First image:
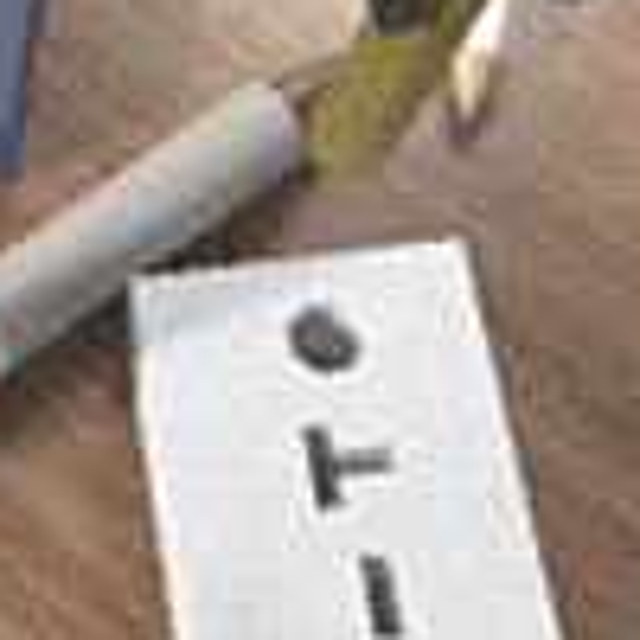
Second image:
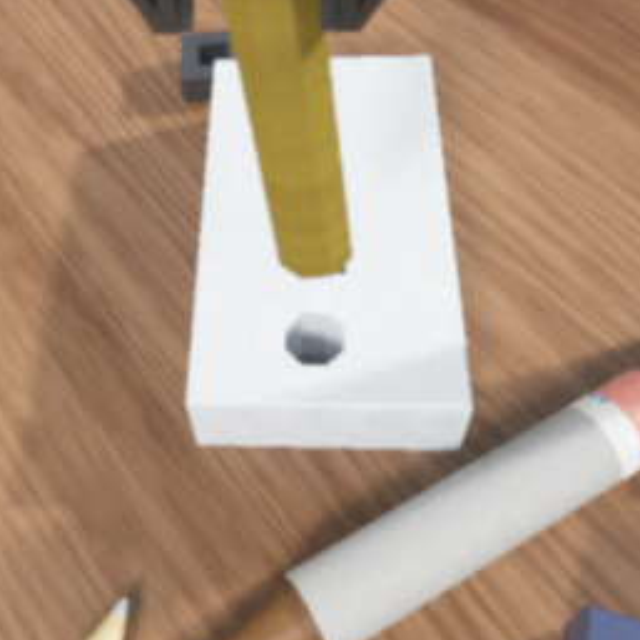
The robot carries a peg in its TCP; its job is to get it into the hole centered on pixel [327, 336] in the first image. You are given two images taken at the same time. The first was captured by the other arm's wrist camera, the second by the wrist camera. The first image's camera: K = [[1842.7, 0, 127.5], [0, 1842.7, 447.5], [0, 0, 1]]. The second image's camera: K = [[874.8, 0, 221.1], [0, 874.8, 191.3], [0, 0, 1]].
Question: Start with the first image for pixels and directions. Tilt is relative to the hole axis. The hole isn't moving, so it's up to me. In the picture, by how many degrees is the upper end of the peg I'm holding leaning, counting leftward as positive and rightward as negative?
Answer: -9°
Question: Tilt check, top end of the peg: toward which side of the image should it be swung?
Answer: Left
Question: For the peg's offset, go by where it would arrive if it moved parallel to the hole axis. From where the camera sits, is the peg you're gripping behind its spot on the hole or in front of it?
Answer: Behind
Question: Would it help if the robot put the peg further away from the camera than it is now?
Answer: No
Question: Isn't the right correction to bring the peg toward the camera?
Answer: Yes
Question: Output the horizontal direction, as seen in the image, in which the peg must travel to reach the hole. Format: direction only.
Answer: right
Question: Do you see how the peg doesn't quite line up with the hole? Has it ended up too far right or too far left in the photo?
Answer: It's ended up too far left.
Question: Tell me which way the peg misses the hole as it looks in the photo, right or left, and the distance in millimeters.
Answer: Left, 3.1 millimeters
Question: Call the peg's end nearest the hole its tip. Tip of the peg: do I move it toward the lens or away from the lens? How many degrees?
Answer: Toward the lens, 5°
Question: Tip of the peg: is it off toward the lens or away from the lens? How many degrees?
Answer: Away from the lens, 5°
